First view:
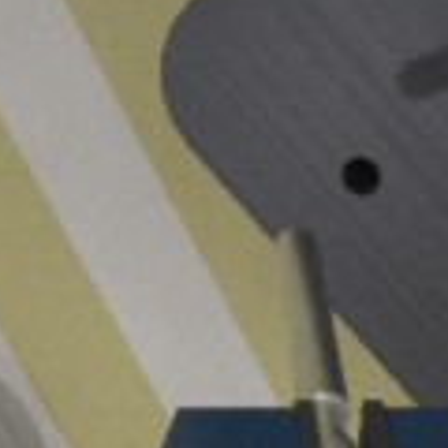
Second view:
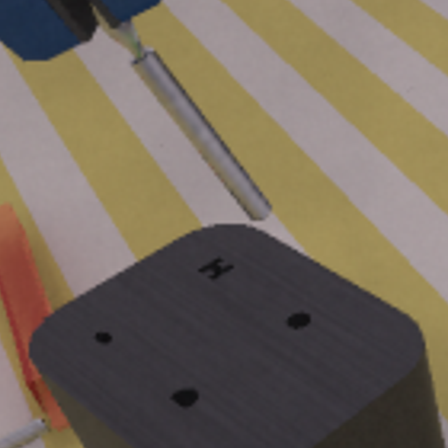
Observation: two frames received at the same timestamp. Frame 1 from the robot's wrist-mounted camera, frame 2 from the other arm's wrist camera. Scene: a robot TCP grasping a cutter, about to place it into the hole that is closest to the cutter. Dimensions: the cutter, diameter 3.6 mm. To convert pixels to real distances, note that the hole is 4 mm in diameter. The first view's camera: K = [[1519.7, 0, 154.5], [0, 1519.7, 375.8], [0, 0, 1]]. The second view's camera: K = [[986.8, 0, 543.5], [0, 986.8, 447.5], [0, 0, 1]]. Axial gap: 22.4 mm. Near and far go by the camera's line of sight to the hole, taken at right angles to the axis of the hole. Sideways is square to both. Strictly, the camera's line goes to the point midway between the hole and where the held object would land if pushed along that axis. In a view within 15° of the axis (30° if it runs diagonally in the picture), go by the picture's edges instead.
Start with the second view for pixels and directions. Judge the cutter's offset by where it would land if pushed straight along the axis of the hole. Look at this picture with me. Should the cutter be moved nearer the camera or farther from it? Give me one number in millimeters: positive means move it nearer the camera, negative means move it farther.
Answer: -2.9 mm
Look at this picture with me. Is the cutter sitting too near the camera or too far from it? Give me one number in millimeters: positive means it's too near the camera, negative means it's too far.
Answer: +2.9 mm
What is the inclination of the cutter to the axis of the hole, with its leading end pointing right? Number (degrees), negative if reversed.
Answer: +19
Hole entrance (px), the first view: [361, 176]
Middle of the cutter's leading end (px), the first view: [295, 246]
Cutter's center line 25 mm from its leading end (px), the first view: [324, 409]
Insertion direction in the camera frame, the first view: [0.34, -0.49, 0.81]
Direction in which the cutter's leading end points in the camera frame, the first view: [0.00, -0.52, 0.85]
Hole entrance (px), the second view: [298, 320]
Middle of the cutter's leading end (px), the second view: [262, 214]
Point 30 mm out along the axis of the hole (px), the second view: [246, 157]
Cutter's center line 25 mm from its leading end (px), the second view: [145, 61]
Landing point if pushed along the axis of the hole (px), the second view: [300, 331]
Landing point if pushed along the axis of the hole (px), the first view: [357, 148]
